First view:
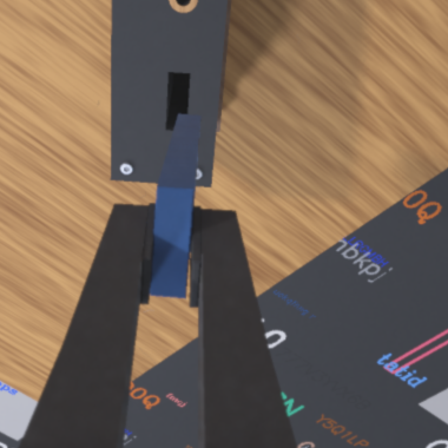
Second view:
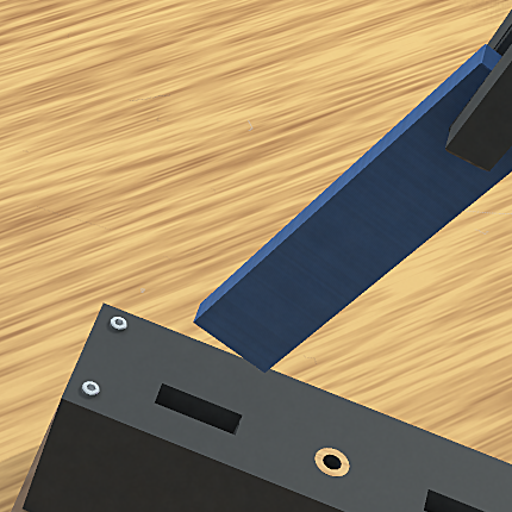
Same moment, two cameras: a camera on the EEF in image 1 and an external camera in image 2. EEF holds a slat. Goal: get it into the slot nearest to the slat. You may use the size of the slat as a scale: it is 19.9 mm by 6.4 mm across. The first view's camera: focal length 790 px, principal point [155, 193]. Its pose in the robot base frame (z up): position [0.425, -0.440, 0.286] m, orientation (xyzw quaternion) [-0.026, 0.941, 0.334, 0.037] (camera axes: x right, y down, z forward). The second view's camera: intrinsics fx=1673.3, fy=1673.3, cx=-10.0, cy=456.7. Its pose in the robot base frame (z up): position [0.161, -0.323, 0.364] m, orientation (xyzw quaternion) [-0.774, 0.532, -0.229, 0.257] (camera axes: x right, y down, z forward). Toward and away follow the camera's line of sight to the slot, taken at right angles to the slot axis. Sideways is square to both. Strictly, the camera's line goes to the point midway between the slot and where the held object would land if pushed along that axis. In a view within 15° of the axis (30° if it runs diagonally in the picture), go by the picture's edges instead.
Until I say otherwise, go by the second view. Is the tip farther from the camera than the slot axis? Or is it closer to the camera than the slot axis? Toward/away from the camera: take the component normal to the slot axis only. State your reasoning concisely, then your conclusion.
The second view: tip at [231, 338], slot at [198, 409]
The first view: tip at [187, 149], slot at [177, 102]
Let g be the gap along the axis, d the offset away from the second view's camera, and s the offset to the right in the second view
s ≈ 0.3 mm
In the second view it looks 17.1 mm out along the axis: 0.68 g + 0.73 d = 17.1
In the first view it looks 4.5 mm across the axis (right is positive): -1.0 d - 0.02 s = 4.5
Solving: g = 30.0 mm, d = -4.5 mm
So: Closer
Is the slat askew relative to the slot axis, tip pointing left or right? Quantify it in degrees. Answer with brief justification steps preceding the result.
Tip at [231, 338]
50 mm back along its center line: [379, 211]
If it were straight, that would be at [308, 172]
The difference has a component of 81.6 px right
At about 5.11 px/mm, that's 81.6 / 5.11 = 16.0 mm
Its rear end leans asin(16.0 / 50) = 19° that way, so its tip points left
So: 19° left
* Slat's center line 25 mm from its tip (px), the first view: [184, 167]
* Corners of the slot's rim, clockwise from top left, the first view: [168, 71], [190, 73], [186, 131], [165, 130]
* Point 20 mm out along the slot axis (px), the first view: [173, 132]
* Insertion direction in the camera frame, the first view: [0.08, -0.53, 0.84]
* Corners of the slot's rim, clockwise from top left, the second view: [162, 383], [242, 415], [235, 435], [154, 403]
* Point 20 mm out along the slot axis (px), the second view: [223, 353]
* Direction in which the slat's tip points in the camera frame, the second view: [-0.48, 0.45, 0.76]
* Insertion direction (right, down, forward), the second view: [-0.19, 0.60, 0.78]
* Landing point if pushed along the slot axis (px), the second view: [193, 422]
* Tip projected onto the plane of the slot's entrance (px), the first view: [192, 103]
